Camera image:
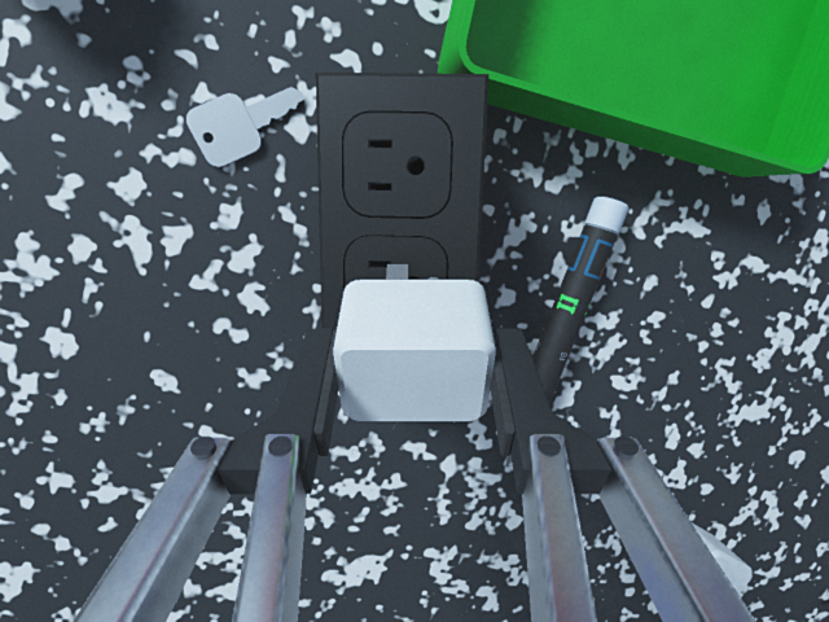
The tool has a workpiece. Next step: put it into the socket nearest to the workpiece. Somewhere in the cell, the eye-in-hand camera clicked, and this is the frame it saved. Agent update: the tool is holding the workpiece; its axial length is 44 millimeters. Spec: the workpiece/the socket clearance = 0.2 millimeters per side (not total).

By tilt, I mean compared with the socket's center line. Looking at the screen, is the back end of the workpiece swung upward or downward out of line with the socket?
downward
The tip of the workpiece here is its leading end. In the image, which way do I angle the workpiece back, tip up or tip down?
Tip down
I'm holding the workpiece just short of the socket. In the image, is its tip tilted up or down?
Up
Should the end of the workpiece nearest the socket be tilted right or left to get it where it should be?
right
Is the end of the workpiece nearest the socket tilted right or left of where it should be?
left
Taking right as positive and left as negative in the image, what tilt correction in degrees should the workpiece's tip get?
2°
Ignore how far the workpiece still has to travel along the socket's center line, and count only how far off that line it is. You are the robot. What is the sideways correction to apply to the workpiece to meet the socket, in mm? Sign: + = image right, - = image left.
-6.4 mm
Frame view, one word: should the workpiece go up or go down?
down
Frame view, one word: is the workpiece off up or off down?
up
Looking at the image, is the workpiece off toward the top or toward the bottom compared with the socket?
It's off toward the top of the image.
